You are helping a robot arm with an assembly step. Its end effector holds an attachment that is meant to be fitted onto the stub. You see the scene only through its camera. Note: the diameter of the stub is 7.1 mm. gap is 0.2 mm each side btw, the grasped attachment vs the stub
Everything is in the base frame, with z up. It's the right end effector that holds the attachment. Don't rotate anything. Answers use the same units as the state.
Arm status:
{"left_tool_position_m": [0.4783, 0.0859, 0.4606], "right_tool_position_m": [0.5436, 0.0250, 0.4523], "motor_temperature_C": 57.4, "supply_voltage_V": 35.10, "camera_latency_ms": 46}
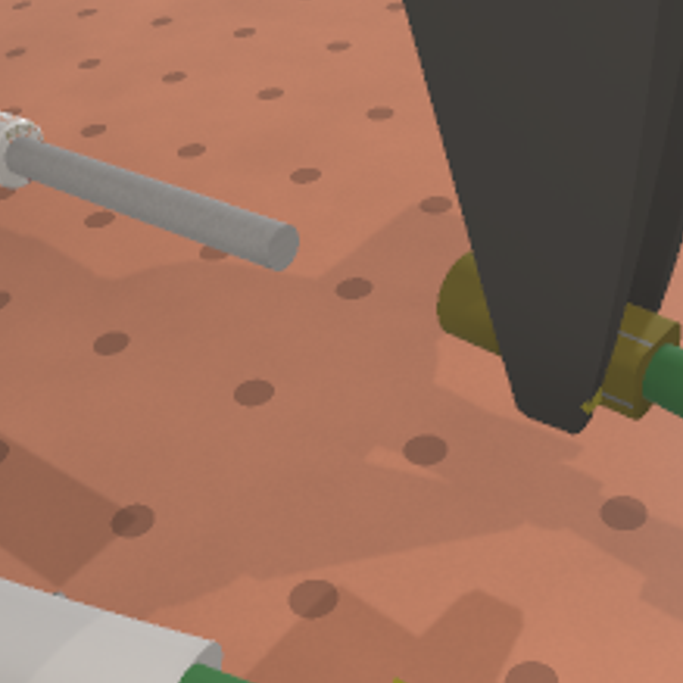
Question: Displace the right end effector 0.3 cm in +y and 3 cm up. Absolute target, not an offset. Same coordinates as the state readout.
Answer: [0.5436, 0.0280, 0.4823]
